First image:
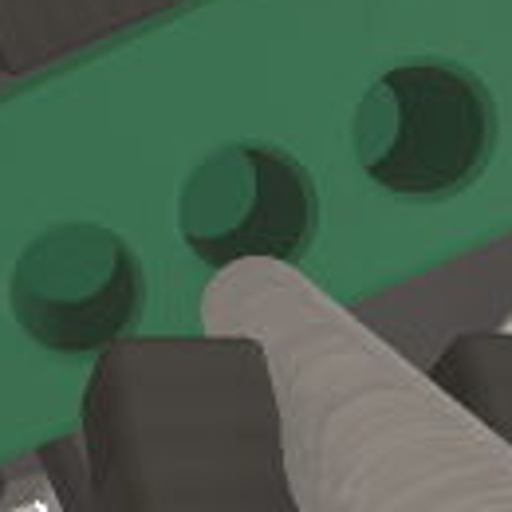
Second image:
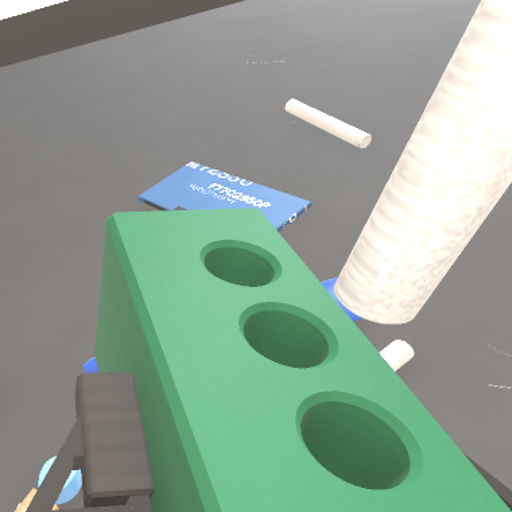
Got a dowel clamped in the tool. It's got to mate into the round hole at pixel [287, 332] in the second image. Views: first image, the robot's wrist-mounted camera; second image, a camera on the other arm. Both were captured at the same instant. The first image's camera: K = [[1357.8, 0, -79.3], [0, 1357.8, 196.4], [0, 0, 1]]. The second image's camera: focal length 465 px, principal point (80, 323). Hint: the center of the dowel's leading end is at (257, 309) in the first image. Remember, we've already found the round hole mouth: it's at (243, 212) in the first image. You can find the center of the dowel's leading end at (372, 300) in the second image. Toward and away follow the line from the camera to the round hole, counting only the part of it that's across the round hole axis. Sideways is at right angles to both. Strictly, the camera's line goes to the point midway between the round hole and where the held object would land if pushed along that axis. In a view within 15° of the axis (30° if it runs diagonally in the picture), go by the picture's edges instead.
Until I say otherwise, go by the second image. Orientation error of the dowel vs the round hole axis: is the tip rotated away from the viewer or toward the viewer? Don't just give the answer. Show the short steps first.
If it were straight, the dowel would be seen about 59° from end-on
It's seen about 57° from end-on
Its tail end leans 59 - 57 = 2° toward the viewer, so its tip points away from the viewer
=> away
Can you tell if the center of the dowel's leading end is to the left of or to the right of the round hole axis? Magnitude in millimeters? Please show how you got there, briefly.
Tip at (372, 300), round hole at (287, 332)
Gap along the axis ≈ 7.7 mm
Pushed straight in, it lands at (345, 346)
Its miss has a component of 57.1 px to the right
Scale that way ≈ 8.41 px/mm
Offset = 57.1 / 8.41 = 6.8 mm
=> right, 6.8 mm
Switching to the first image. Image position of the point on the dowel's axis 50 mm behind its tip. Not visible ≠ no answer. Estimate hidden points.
(399, 485)
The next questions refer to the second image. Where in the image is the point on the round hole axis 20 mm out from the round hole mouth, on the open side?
(353, 193)
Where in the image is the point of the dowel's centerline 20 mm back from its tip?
(476, 131)
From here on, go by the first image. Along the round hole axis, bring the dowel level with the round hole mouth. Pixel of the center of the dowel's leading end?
(242, 294)
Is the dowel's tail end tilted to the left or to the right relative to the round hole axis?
left
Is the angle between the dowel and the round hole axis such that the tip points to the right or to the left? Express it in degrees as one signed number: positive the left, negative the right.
-2
